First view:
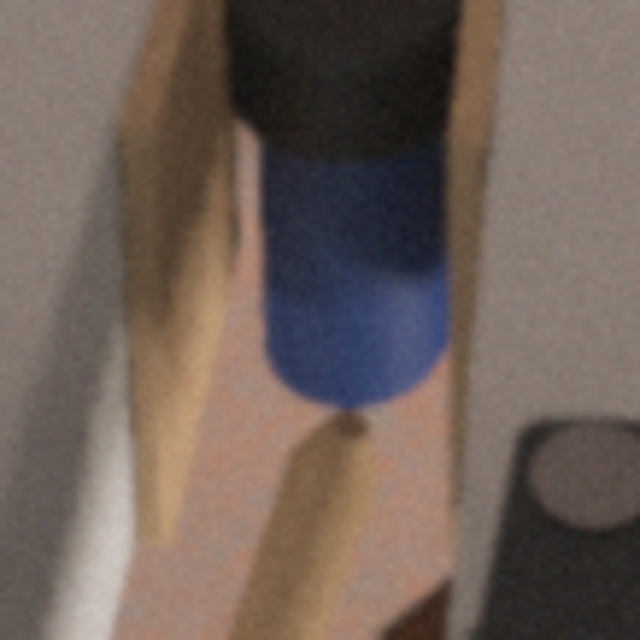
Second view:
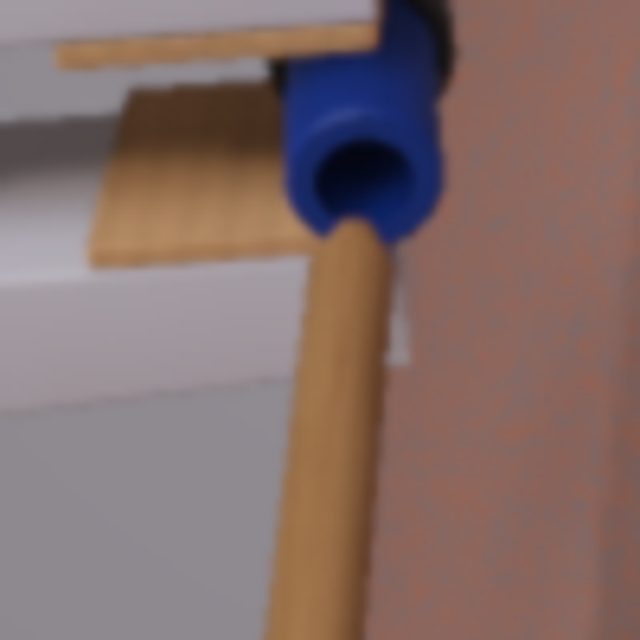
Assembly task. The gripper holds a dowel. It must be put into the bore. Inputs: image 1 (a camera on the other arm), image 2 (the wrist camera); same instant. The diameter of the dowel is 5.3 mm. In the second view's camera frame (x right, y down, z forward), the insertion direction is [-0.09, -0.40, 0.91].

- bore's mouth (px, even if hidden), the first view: (356, 339)
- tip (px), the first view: (350, 424)
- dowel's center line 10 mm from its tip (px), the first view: (300, 567)
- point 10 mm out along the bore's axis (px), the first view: (358, 476)
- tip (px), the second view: (355, 231)
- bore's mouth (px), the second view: (364, 182)
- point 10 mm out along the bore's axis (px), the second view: (366, 265)
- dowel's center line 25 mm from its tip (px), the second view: (320, 575)
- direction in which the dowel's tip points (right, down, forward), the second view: [0.01, -0.66, 0.75]
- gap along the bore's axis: 5.5 mm
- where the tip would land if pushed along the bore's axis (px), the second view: (354, 187)
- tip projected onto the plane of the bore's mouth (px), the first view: (349, 348)
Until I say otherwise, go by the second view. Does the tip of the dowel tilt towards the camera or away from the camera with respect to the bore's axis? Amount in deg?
towards, 17°
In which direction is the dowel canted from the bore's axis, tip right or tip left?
right
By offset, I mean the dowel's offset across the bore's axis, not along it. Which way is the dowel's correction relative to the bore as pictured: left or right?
Right
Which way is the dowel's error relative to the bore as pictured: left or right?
Left
